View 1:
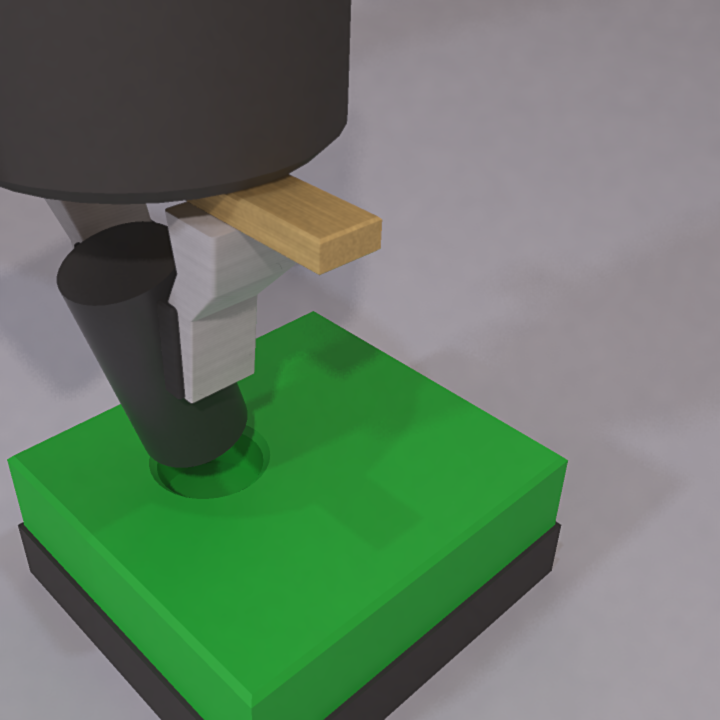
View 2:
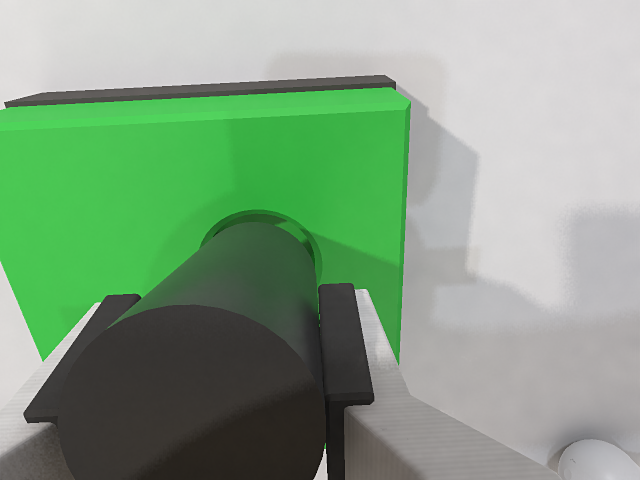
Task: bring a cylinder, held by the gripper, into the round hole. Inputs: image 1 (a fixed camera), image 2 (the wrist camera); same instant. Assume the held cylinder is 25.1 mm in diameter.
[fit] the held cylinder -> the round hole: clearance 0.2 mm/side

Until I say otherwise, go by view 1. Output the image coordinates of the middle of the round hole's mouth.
(210, 456)
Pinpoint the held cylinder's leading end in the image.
(195, 424)
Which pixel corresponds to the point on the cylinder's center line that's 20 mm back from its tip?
(167, 365)
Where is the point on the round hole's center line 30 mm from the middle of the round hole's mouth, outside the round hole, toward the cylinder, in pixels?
(200, 354)
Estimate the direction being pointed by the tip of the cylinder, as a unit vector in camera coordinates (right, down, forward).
[0.17, 0.69, 0.70]
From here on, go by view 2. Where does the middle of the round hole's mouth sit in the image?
(260, 267)
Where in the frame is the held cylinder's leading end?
(255, 282)
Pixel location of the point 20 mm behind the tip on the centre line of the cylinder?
(240, 318)
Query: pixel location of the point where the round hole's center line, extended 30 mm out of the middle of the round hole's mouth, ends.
(244, 354)
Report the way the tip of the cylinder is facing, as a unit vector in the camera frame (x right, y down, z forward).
[-0.03, -0.19, 0.98]
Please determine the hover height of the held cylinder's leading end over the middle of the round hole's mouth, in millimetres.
11.6
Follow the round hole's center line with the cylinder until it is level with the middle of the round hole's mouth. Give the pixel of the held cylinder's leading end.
(260, 255)
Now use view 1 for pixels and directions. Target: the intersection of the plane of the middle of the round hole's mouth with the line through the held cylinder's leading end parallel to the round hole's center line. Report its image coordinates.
(198, 462)
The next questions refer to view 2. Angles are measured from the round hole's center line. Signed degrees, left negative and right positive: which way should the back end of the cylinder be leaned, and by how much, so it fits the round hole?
+4°
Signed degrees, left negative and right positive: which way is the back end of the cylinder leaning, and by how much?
-4°
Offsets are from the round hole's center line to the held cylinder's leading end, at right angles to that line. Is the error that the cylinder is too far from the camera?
No
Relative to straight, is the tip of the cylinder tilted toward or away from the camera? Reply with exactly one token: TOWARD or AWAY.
AWAY
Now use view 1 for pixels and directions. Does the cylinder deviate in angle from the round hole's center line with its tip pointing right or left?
Right
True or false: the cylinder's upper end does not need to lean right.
false
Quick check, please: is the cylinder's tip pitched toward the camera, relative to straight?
No
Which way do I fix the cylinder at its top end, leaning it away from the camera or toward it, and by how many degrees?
Away from the camera, 8°
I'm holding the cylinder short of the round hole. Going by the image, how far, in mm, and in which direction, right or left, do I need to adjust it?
2.7 mm, right
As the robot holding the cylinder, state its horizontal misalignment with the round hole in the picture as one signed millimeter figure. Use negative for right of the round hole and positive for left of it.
+2.7 mm
